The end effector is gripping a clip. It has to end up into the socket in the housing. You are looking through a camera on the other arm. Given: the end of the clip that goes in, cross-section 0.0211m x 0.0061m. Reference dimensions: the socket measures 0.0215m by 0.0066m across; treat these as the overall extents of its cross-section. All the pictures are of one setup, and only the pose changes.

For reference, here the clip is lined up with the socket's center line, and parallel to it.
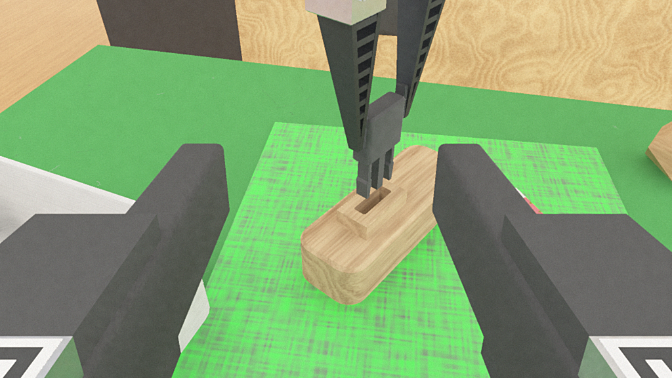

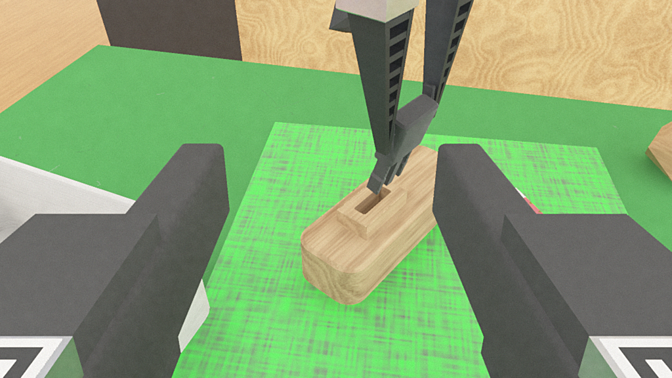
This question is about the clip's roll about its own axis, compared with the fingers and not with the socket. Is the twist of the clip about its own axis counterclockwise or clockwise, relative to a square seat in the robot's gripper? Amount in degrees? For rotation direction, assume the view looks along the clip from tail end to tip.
0°

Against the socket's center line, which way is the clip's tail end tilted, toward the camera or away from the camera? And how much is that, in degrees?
Toward, 7°
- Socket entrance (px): (373, 199)
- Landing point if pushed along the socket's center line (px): (381, 200)

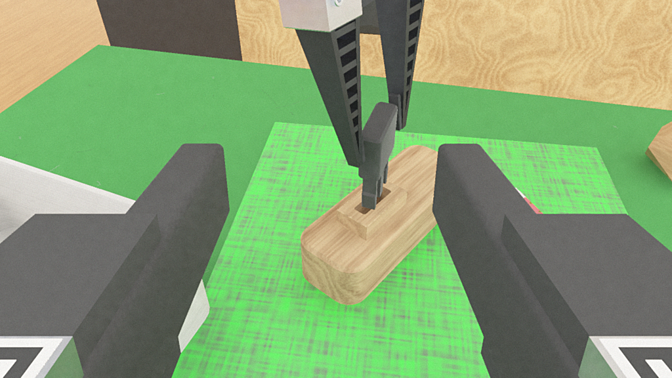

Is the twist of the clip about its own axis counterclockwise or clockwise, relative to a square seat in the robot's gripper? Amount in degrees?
Counterclockwise, 15°

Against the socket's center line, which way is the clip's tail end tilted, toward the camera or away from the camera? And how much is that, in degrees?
Toward, 6°
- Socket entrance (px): (373, 199)
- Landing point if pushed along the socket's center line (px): (373, 203)

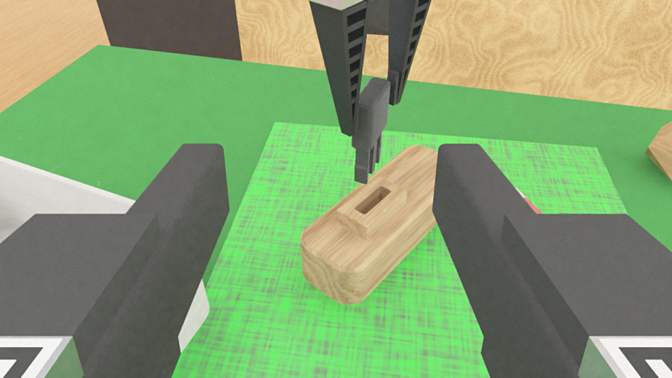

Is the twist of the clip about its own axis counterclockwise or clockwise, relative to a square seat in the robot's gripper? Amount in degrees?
Counterclockwise, 17°

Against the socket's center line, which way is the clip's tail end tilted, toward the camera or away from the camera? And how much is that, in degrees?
0°
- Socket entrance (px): (373, 199)
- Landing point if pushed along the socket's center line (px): (366, 185)

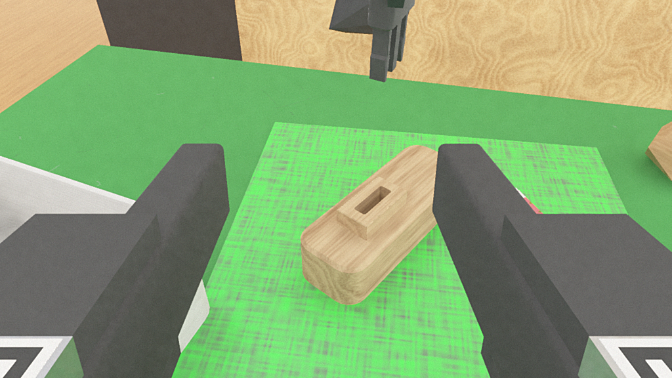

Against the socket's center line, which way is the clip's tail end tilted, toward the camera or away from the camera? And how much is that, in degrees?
Toward, 2°
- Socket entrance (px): (373, 199)
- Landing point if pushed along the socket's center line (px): (375, 202)

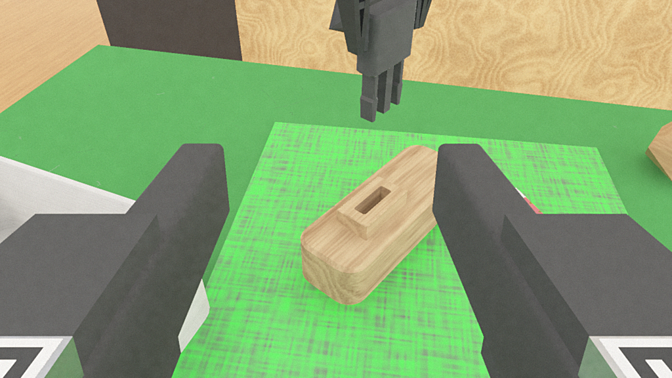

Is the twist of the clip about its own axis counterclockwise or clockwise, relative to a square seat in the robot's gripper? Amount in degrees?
Counterclockwise, 6°

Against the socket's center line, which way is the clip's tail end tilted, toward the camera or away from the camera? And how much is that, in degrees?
0°
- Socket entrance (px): (373, 199)
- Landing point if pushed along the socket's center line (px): (373, 199)
